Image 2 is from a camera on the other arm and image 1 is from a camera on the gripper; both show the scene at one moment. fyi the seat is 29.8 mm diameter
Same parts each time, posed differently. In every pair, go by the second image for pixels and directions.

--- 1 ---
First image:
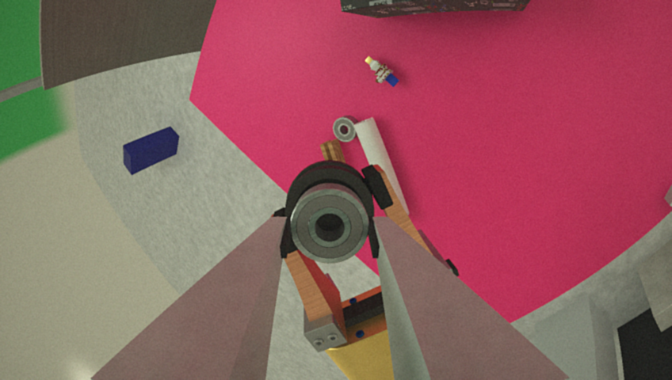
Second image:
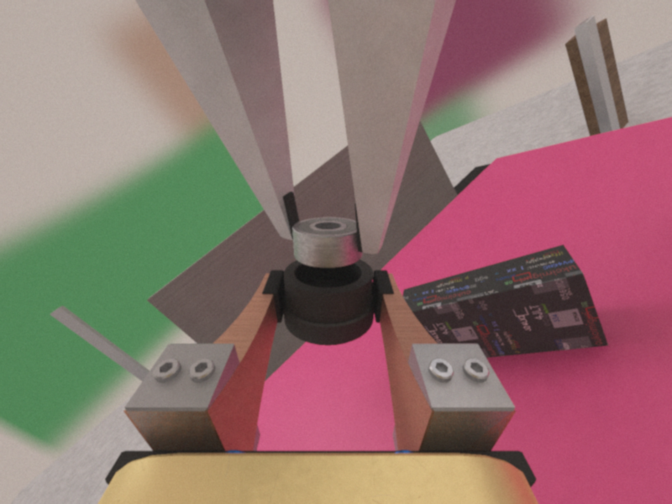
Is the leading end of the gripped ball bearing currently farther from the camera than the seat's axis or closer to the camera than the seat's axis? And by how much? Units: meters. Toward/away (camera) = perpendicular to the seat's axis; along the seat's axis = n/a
0.0000 m
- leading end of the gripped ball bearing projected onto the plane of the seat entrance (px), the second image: [328, 270]
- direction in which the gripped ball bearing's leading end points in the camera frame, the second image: [0.00, 0.93, 0.37]
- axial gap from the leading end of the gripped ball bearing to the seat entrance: 0.0083 m

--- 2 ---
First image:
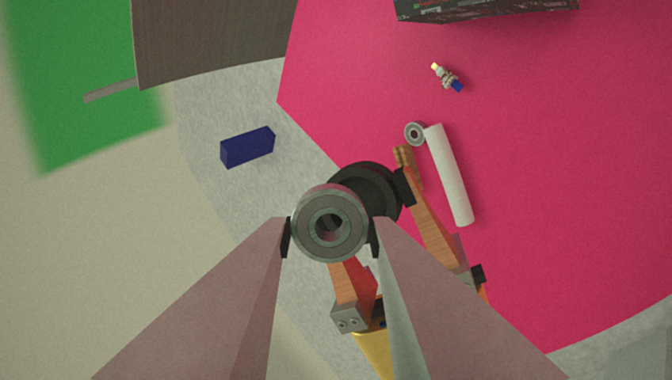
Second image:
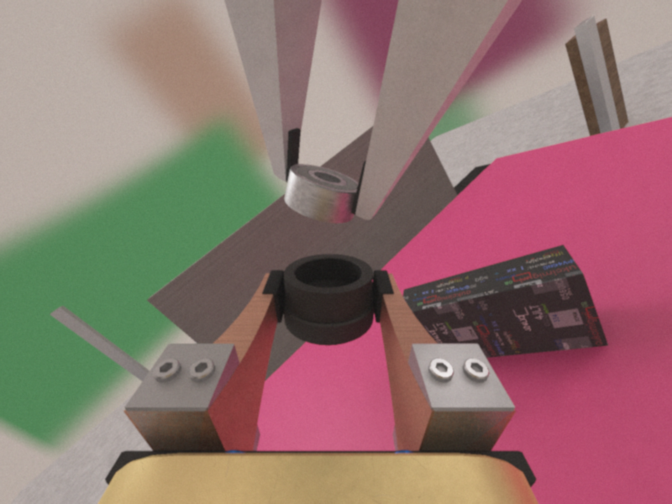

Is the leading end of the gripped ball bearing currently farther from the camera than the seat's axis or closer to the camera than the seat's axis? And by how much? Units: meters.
farther, 0.0033 m
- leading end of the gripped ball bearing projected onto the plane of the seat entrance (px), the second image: [321, 267]
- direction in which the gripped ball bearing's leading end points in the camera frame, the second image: [-0.28, 0.82, 0.49]
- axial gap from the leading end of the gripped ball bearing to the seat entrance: 0.0283 m

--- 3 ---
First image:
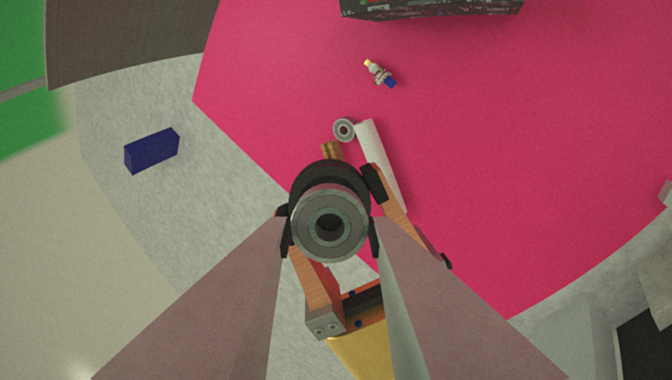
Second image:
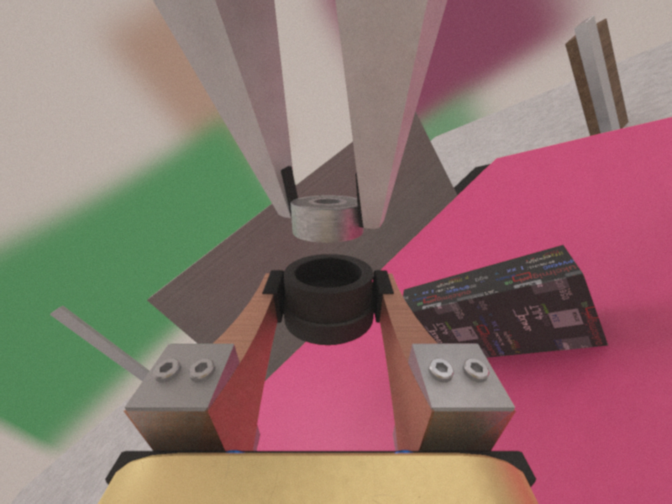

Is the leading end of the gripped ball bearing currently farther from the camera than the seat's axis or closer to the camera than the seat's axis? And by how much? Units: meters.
0.0000 m
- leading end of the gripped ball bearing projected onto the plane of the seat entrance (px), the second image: [328, 270]
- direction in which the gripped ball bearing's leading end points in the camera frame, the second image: [0.00, 0.93, 0.37]
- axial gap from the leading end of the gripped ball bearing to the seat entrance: 0.0185 m

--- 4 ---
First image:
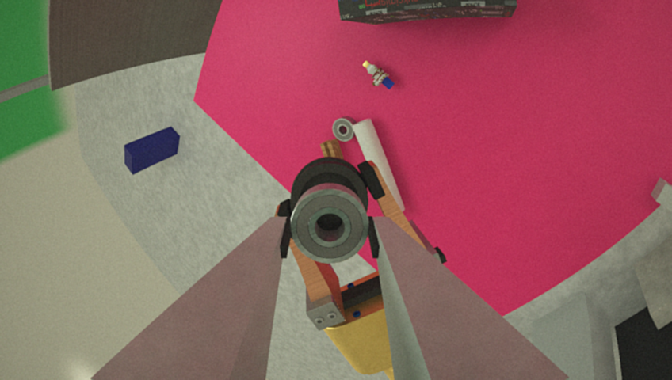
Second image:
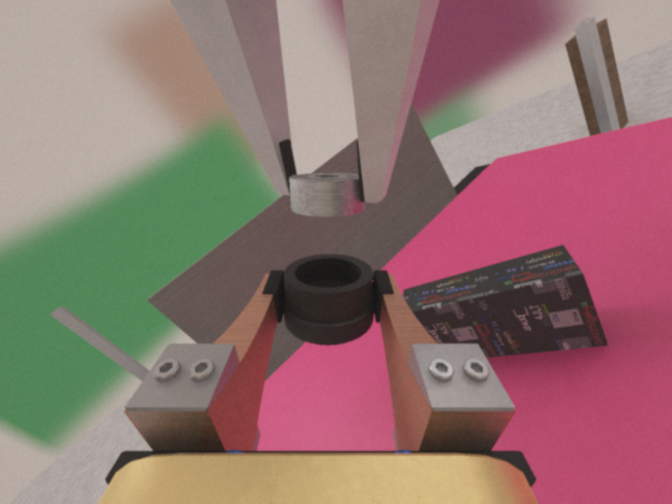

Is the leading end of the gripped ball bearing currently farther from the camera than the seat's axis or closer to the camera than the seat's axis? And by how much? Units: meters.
closer, 0.0001 m
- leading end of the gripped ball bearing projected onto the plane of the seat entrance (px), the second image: [328, 270]
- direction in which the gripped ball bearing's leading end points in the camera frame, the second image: [0.00, 0.93, 0.37]
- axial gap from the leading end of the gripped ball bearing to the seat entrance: 0.0283 m

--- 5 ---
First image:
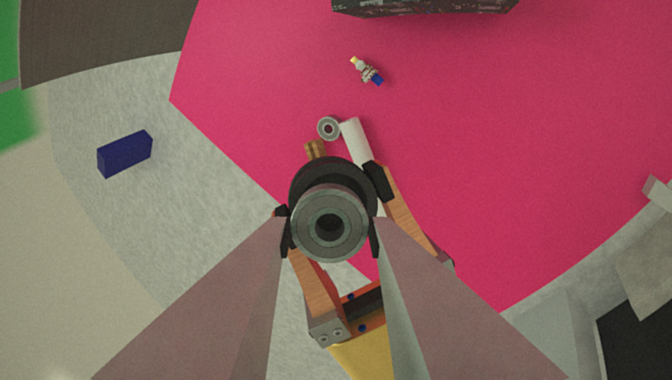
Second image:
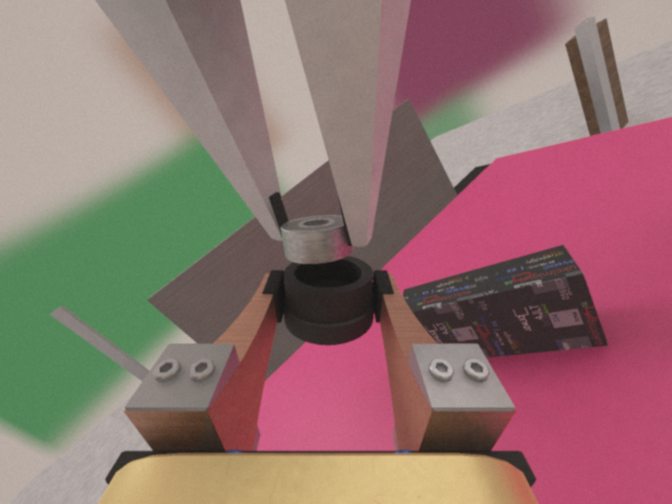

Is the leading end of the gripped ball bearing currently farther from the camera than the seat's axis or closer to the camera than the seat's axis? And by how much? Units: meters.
closer, 0.0004 m
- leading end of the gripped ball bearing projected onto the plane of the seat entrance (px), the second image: [320, 271]
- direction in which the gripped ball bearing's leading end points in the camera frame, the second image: [0.08, 0.94, 0.33]
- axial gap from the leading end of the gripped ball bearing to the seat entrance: 0.0098 m

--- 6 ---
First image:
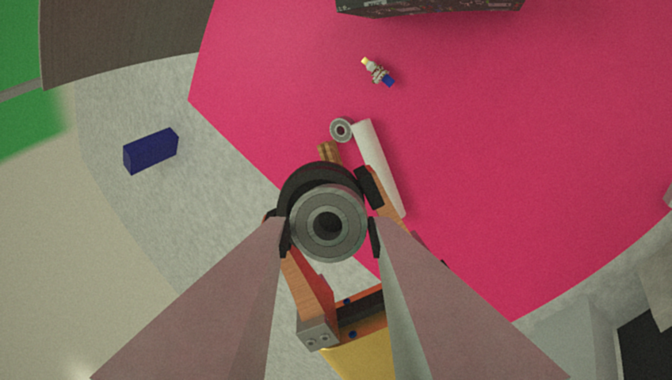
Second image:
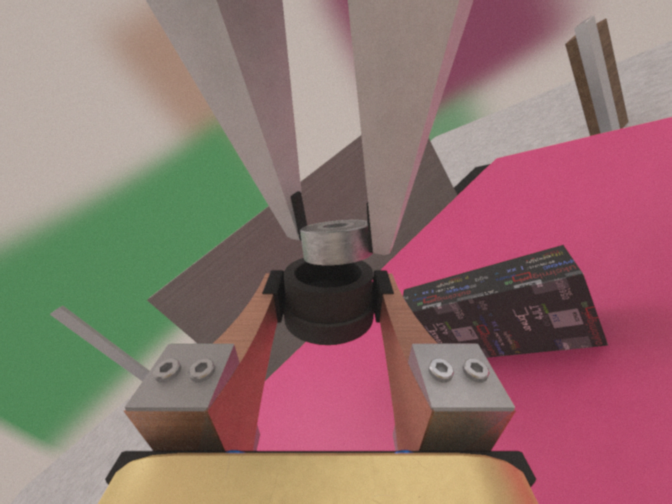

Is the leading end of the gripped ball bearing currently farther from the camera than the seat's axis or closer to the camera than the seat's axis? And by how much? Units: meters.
closer, 0.0022 m
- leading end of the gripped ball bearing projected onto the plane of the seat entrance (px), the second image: [338, 272]
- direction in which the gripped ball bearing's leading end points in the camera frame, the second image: [0.10, 0.96, 0.25]
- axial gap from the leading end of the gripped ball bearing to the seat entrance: 0.0088 m
